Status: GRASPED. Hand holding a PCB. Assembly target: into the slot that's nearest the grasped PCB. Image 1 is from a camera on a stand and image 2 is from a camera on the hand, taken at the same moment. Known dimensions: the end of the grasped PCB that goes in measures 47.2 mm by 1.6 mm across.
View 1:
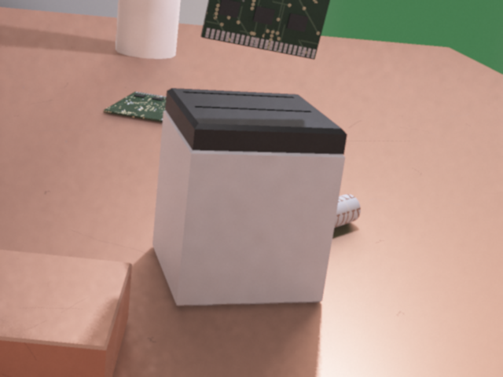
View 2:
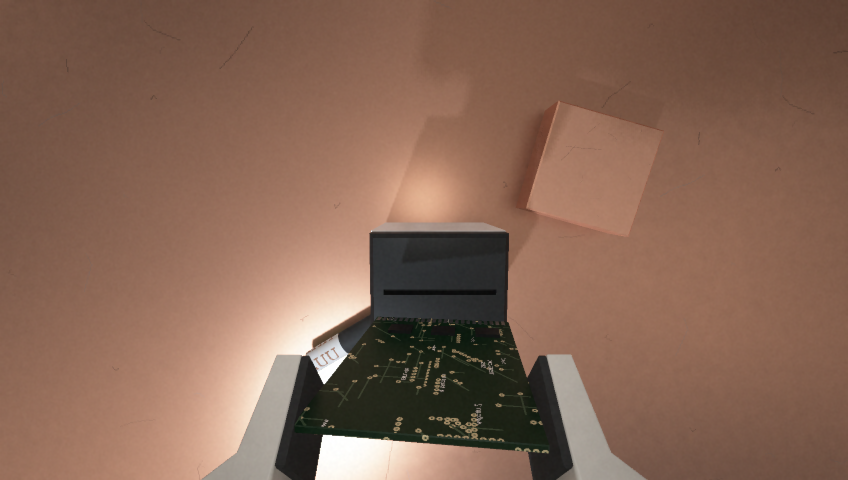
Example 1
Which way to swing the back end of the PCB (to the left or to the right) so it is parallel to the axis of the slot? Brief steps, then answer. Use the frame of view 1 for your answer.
Leading end at [258, 48]
10 mm back along its center line: [264, 23]
If it were straight, that would be at [261, 22]
The difference has a component of 3.0 px to the right
At about 2.6 px/mm, that's 3.0 / 2.6 = 1.2 mm
Its back end leans asin(1.2 / 10) = 7° that way, so its leading end points to the left
=> left
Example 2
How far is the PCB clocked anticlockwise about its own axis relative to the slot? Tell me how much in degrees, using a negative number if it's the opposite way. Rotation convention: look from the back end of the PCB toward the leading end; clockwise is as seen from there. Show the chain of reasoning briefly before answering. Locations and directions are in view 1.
Across its leading end, its midline runs from [201, 37] to [313, 59]
Matched to the slot, that would run from [201, 37] to [313, 59]
So it's rolled about 0°
=> 0
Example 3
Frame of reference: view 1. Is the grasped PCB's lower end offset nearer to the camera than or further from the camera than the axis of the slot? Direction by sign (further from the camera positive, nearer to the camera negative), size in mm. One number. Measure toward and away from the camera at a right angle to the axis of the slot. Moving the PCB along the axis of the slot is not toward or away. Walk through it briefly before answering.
View 1: leading end at [258, 48], slot at [254, 109]
View 2: leading end at [441, 321], slot at [439, 292]
Let g be the gap along the axis, d the offset away from view 1's camera, and s the offset to the right in view 1
s ≈ -1.1 mm
In view 1 it looks 23.6 mm out along the axis: 0.97 g + 0.24 d = 23.6
In view 2 it looks 10.3 mm out along the axis: 0.25 g + 0.86 d - 0.45 s = 10.3
Solving: g = 23.2 mm, d = 4.7 mm
=> 4.7
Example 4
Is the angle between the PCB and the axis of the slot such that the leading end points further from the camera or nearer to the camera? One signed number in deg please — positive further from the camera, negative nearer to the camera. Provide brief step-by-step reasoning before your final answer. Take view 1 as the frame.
If it were straight, the PCB would be seen about 80° from end-on
It's seen about 82° from end-on
Its back end leans 82 - 80 = 2° further from the camera, so its leading end points nearer to the camera
=> -2
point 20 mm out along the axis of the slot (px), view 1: [260, 58]
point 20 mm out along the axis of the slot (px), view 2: [442, 305]
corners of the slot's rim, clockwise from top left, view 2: [383, 289], [496, 289], [496, 294], [383, 294]
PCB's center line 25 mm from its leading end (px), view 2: [435, 349]
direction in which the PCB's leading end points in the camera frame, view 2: [0.12, -0.11, 0.99]
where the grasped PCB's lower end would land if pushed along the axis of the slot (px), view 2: [438, 303]
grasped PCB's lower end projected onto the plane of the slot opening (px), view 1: [251, 106]
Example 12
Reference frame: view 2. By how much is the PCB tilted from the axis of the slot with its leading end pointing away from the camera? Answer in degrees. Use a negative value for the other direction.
1
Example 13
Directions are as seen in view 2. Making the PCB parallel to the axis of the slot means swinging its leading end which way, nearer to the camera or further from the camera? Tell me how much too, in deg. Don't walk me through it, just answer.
nearer, 1°
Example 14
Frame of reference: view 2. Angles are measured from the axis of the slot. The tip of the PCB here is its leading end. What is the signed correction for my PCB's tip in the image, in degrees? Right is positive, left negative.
-7°
